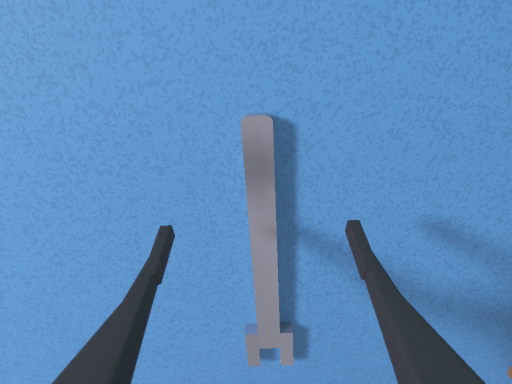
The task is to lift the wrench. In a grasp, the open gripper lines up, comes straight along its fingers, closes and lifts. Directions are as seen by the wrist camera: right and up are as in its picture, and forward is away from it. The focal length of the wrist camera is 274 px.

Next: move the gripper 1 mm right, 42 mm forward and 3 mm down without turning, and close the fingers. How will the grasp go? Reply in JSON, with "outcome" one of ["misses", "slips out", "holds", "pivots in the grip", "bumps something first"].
{"outcome": "holds"}

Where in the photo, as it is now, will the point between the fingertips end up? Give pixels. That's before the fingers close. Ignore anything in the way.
(260, 223)

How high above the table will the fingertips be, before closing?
7 mm

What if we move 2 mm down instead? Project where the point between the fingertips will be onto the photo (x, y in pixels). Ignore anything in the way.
(259, 231)
